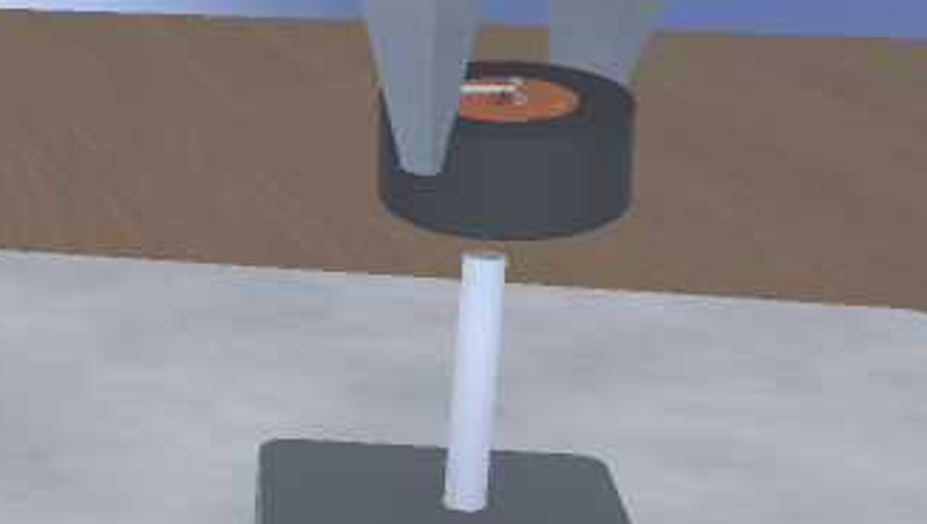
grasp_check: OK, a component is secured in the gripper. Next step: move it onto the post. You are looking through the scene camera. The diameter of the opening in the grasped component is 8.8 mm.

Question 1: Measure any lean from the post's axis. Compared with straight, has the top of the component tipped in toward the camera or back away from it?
It has tipped 8 degrees in toward the camera.
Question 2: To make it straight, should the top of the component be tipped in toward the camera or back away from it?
It should be tipped 8 degrees back away from the camera.
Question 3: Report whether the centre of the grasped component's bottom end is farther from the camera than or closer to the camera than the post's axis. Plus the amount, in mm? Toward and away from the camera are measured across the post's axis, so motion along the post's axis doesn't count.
Unclear from this view: probably between 0.0 mm and 11.0 mm farther. A closer look or another angle would help.
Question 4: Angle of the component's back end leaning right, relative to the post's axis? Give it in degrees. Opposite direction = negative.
-3
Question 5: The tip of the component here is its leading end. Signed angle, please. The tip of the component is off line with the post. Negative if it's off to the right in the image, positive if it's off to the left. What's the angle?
-3°
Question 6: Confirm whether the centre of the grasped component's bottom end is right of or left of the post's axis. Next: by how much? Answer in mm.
2.8 mm right
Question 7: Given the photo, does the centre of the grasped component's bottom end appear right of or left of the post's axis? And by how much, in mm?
2.8 mm right
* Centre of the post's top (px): [484, 255]
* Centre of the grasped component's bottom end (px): [503, 197]
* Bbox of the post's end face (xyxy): [463, 250, 506, 260]
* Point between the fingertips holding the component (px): [497, 171]
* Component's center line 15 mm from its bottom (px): [506, 124]
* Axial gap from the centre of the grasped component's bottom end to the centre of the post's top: 10.4 mm
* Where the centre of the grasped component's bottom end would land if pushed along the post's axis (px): [499, 249]
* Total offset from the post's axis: 6.3 mm
